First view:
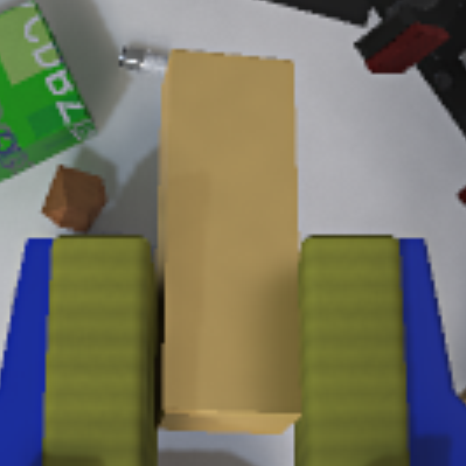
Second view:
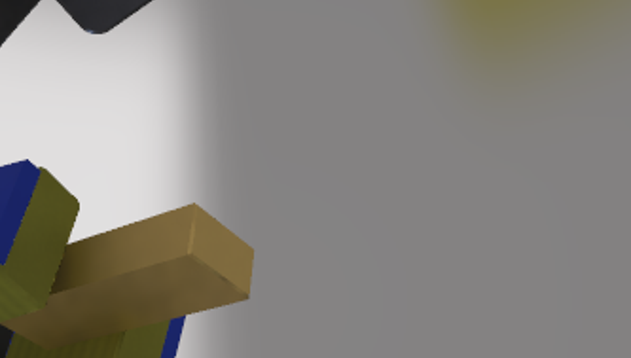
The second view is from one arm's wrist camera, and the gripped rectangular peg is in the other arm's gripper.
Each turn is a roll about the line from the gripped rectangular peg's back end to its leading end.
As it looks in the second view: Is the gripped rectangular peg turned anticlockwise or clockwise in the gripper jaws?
anticlockwise
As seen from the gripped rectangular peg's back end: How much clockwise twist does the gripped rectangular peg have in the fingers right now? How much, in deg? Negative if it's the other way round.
10
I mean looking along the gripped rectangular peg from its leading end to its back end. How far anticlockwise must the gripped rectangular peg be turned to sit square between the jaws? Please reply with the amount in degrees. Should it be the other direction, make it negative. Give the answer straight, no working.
-10
